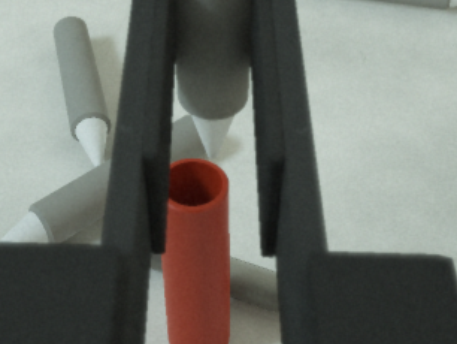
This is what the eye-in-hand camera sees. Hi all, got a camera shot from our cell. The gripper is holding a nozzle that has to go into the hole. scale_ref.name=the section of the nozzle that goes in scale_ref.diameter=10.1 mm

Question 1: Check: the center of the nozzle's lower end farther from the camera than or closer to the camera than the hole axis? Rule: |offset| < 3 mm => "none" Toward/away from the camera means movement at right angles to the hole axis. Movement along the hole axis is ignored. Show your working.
Bottom at (212, 154), hole at (192, 183)
Gap along the axis ≈ 7.2 mm
Pushed straight in, it lands at (213, 180)
Its miss has a component of 2.3 px farther from the camera
Scale that way ≈ 3.69 px/mm
Offset = 2.3 / 3.69 = 0.6 mm
Answer: none
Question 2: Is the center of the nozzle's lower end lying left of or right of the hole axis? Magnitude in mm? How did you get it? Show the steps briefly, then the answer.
Bottom at (212, 154), hole at (192, 183)
Gap along the axis ≈ 7.2 mm
Pushed straight in, it lands at (213, 180)
Its miss has a component of 21.0 px right
Scale that way ≈ 4.97 px/mm
Offset = 21.0 / 4.97 = 4.2 mm
Answer: Right, 4.2 mm
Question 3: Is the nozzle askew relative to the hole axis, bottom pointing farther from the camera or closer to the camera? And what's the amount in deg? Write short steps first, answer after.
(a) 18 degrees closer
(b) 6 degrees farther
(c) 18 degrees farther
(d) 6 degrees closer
If it were straight, the nozzle would be seen about 45° from end-on
It's seen about 39° from end-on
Its tail end leans 45 - 39 = 6° closer to the camera, so its bottom points farther from the camera
Answer: b
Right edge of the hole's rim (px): (222, 182)
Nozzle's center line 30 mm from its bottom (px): (212, 42)
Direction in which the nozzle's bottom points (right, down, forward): [0.06, 0.75, 0.66]
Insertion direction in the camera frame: [0.07, 0.82, 0.56]
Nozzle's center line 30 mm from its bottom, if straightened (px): (210, 29)
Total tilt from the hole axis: 7 degrees
